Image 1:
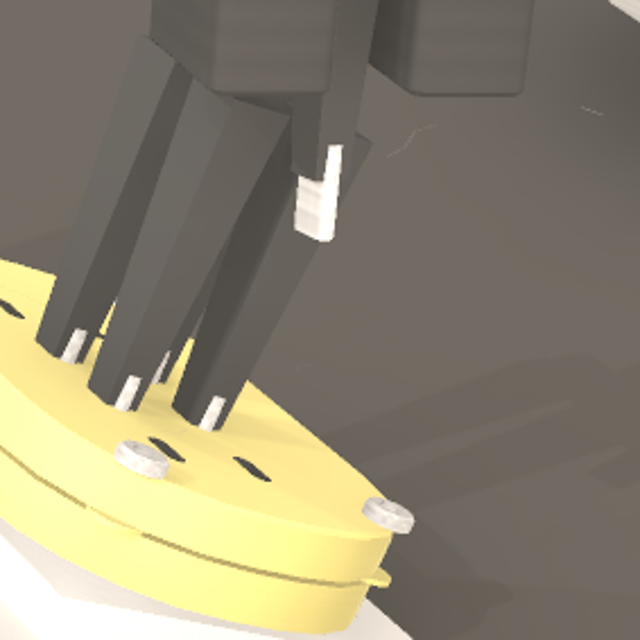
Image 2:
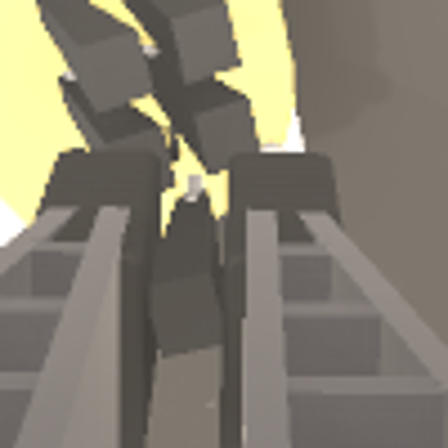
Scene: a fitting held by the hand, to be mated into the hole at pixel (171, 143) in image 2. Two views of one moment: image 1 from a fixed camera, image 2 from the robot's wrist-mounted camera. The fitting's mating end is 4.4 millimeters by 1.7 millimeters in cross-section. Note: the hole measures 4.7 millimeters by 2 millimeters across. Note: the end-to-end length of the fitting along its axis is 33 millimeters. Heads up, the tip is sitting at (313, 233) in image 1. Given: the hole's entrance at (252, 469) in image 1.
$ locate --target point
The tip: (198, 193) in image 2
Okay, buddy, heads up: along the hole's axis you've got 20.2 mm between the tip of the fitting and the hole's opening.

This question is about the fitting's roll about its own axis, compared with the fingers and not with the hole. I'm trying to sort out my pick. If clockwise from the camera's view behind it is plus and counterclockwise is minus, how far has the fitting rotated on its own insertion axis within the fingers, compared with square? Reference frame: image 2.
-15°
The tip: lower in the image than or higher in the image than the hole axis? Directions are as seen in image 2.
Higher
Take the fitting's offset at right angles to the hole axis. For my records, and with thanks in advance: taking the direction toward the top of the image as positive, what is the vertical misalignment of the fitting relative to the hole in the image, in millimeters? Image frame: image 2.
+1 mm
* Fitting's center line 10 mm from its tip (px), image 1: (325, 113)
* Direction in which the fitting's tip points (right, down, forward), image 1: [-0.07, 0.93, 0.36]
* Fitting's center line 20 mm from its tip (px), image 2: (191, 262)
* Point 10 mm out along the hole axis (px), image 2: (197, 171)
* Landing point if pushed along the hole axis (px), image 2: (145, 135)
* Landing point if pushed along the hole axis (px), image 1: (215, 453)
